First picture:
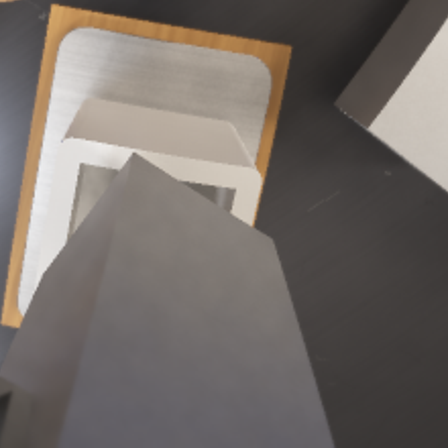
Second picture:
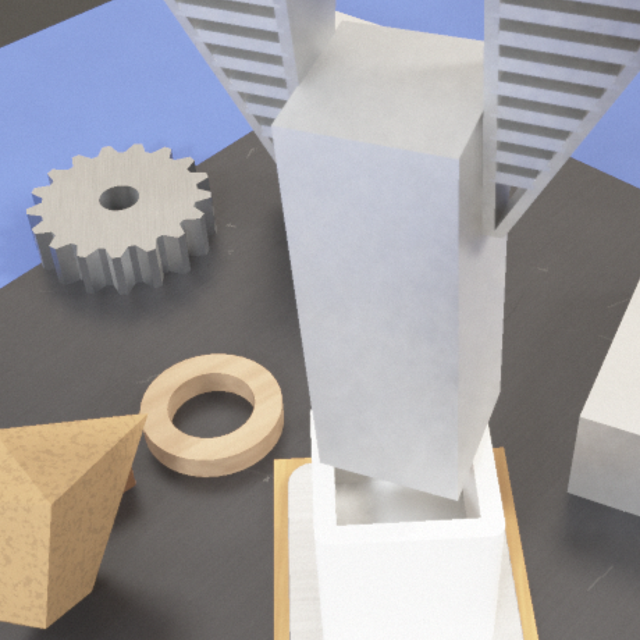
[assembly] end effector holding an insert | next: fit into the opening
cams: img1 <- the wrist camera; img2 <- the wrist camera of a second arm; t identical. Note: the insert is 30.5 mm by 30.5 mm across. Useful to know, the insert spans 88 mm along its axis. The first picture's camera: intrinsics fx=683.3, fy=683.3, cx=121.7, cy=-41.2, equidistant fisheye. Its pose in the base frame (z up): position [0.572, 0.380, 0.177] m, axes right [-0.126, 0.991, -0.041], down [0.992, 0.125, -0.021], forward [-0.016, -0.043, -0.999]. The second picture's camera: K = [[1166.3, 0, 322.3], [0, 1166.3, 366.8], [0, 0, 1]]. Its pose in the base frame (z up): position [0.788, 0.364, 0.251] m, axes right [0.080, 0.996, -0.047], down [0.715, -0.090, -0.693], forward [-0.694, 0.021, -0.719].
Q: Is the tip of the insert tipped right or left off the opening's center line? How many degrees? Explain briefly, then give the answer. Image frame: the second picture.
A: Tip at [411, 426]
50 mm back along its center line: [403, 257]
If it were straight, that would be at [413, 249]
The difference has a component of 9.4 px left
At about 5.43 px/mm, that's 9.4 / 5.43 = 1.7 mm
Its rear end leans asin(1.7 / 50) = 2° that way, so its tip points right
So: right, 2°
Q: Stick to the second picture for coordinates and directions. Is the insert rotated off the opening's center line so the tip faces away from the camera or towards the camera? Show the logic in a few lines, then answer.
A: If it were straight, the insert would be seen about 41° from end-on
It's seen about 39° from end-on
Its rear end leans 41 - 39 = 2° towards the camera, so its tip points away from the camera
So: away
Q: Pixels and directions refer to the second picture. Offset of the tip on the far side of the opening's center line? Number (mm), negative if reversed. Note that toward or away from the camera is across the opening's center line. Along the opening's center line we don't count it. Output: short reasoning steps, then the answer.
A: The second picture: tip at [411, 426], opening at [403, 465]
The first picture: tip at [156, 259], opening at [144, 248]
Let g be the gap along the axis, d the offset away from the second picture's camera, and s the offset to the right in the second picture
s ≈ 1.7 mm
In the second picture it looks 8.4 mm out along the axis: 0.63 g + 0.78 d = 8.4
In the first picture it looks 2.2 mm out along the axis: 0.39 g - 0.89 d + 0.22 s = 2.2
Solving: g = 10.3 mm, d = 2.5 mm
So: 2.5
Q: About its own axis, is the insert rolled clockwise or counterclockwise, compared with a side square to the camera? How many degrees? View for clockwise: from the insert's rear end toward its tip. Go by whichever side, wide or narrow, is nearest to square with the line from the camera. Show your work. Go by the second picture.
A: Across its tip, its midline runs from [345, 410] to [479, 444]
Square to the camera, that would run from [340, 429] to [482, 424]
So it's rolled about 21° clockwise
So: clockwise, 21°
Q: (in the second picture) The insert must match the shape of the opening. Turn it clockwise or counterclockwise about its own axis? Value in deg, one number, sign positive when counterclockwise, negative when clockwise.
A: 24
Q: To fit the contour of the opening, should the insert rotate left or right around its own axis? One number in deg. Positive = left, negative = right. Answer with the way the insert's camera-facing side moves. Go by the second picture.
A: -24
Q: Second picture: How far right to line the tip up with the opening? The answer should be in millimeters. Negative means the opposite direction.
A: -1.7
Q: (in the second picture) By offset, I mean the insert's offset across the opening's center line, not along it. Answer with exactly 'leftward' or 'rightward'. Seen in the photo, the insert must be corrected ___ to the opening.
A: leftward
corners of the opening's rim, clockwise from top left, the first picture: [80, 162], [236, 188], [203, 324], [55, 299]
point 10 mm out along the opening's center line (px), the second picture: [403, 436]
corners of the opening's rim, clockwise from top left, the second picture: [331, 417], [464, 410], [481, 518], [336, 526]
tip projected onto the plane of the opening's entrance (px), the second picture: [411, 457]
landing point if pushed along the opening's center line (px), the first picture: [155, 239]
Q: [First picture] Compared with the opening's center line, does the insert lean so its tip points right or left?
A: right
